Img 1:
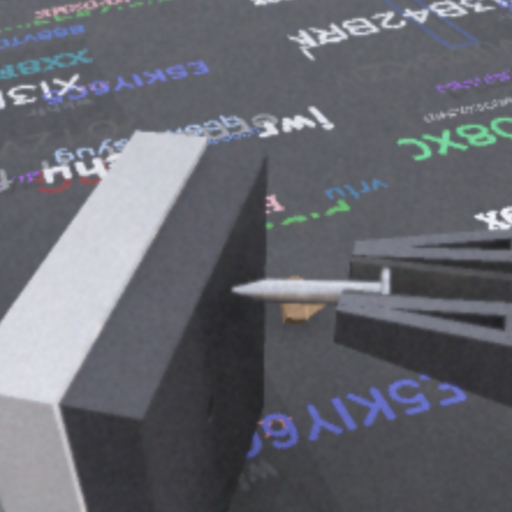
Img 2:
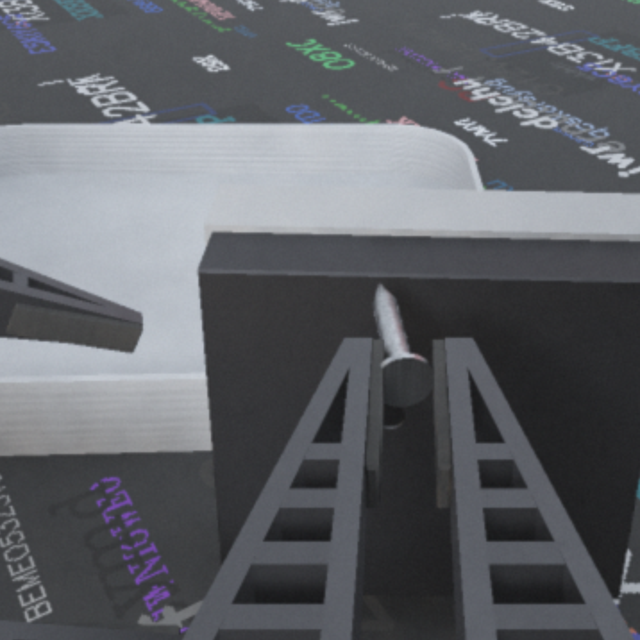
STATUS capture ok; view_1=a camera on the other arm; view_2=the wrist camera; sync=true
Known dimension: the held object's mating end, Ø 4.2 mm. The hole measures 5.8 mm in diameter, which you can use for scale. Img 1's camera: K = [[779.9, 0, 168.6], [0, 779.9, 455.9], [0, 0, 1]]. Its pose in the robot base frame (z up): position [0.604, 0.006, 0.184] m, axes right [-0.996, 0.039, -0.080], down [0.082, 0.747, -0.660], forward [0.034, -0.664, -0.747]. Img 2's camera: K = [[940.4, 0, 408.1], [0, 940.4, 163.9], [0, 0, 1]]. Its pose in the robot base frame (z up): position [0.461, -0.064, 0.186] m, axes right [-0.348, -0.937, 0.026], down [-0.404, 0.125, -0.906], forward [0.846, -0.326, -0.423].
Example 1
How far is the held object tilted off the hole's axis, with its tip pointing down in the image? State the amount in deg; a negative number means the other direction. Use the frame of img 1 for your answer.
6
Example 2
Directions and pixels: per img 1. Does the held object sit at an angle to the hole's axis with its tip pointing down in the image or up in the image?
down
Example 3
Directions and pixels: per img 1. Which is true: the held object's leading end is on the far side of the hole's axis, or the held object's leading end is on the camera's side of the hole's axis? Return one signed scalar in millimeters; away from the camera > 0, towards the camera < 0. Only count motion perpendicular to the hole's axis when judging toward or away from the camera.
-25
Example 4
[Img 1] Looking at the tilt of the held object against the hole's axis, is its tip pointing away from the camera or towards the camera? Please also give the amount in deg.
7 degrees towards
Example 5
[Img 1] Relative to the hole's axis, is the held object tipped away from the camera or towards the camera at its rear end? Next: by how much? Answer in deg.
7 degrees away
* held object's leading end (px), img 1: (232, 289)
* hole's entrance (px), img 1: (211, 408)
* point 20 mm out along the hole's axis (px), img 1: (301, 423)
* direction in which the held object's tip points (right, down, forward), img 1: [-0.99, -0.07, 0.16]
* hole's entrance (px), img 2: (390, 416)
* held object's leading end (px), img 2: (379, 285)
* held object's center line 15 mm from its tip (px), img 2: (392, 334)
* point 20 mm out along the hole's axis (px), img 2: (388, 490)
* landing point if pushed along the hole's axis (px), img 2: (380, 266)
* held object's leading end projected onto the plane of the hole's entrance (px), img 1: (200, 285)
